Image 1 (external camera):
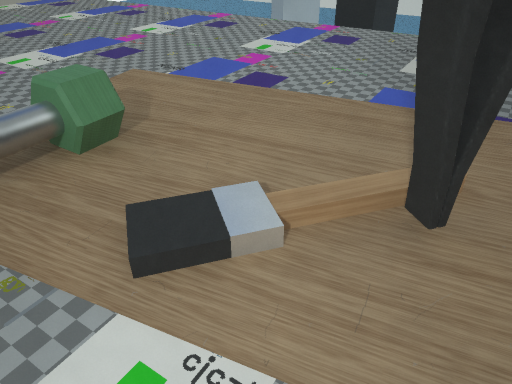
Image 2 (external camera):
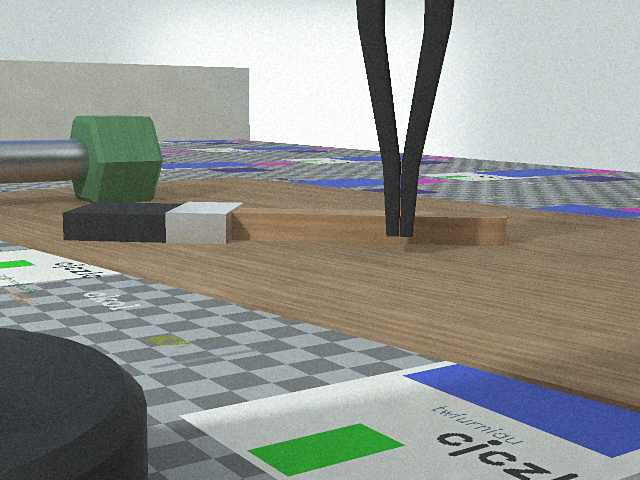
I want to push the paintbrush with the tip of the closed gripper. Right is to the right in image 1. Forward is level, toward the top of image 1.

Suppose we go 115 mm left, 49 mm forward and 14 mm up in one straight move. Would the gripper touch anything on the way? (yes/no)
yes
